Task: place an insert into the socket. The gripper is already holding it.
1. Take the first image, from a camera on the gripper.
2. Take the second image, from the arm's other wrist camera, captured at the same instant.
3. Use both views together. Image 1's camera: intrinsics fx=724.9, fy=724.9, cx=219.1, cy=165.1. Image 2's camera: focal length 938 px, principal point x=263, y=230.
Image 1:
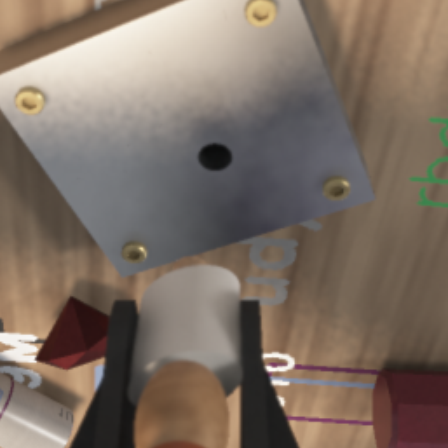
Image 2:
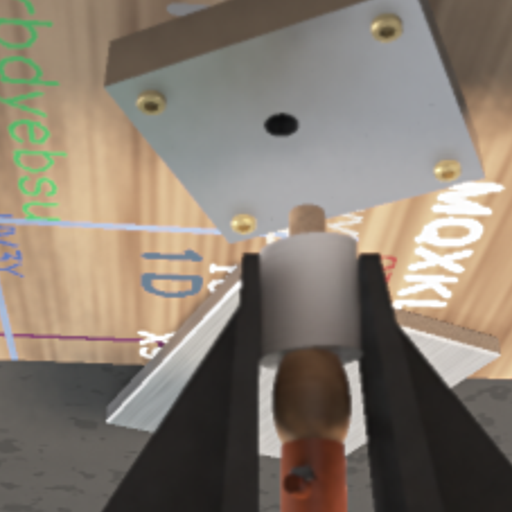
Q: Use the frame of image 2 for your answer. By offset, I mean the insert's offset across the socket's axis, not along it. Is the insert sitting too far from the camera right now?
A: No

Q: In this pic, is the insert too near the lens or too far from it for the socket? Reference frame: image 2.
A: Too near

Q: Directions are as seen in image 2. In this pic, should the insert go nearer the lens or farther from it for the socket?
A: Farther

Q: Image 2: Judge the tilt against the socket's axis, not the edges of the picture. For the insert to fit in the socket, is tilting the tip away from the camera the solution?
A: Yes

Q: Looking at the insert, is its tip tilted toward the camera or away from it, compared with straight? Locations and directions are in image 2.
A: toward

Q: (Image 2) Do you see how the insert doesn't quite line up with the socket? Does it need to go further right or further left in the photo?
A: It needs to go further left.

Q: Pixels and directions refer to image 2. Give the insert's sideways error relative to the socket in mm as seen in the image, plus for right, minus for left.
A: +3.5 mm

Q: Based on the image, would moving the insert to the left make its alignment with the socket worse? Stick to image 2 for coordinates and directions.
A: No
